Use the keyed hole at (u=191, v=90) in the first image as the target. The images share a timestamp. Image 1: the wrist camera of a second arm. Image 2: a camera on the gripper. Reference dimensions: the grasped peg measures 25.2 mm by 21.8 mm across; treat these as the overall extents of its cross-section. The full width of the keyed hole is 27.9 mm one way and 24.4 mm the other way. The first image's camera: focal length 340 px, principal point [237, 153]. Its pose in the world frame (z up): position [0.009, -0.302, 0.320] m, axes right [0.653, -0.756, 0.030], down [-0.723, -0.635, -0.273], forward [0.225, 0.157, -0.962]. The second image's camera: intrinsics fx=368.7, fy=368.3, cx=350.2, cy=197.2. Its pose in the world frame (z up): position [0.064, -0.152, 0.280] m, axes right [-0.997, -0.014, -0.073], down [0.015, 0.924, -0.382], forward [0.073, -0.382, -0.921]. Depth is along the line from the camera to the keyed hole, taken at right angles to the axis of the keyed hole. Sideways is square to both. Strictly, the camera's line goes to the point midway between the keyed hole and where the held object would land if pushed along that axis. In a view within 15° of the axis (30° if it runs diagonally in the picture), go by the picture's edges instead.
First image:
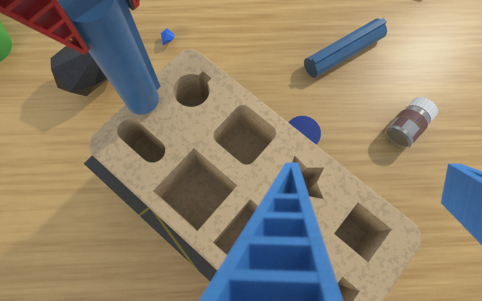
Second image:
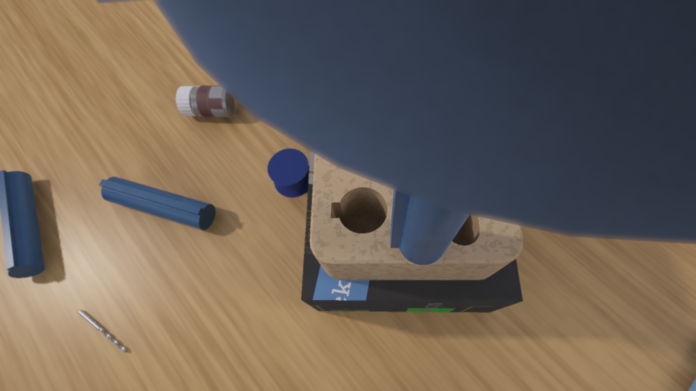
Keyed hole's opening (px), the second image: [362, 209]
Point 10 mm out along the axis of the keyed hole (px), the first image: [189, 83]
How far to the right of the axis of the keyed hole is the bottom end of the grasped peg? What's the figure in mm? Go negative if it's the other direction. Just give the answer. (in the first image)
-32.3
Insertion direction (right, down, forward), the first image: [-0.03, 0.27, 0.96]
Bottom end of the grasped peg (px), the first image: [142, 99]
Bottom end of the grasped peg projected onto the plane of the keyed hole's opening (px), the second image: [420, 244]
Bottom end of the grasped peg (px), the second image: [421, 241]
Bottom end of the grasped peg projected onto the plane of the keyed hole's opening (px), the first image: [143, 102]
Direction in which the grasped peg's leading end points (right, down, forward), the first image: [-0.03, 0.28, 0.96]
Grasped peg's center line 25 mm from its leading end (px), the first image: [131, 80]
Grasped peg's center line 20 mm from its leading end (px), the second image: [426, 228]
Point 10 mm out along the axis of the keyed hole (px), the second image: [361, 202]
